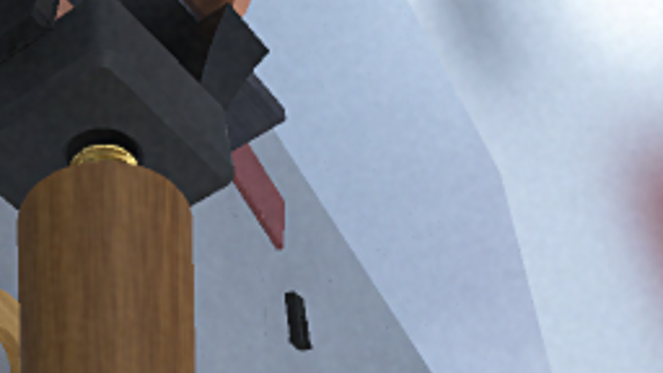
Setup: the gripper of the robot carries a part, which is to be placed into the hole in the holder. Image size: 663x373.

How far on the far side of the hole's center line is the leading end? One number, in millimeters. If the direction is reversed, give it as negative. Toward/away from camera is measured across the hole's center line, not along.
-8.5
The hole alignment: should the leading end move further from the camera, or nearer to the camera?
Further
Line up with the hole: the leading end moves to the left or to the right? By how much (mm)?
Left, 0.2 mm
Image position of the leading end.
(103, 169)
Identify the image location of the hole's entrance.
(102, 159)
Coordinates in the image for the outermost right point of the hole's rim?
(138, 159)
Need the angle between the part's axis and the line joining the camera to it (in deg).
44°
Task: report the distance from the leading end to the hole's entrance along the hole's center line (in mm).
10.9 mm
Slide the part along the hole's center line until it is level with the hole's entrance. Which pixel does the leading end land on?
(102, 117)
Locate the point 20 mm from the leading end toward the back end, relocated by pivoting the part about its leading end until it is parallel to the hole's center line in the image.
(106, 286)
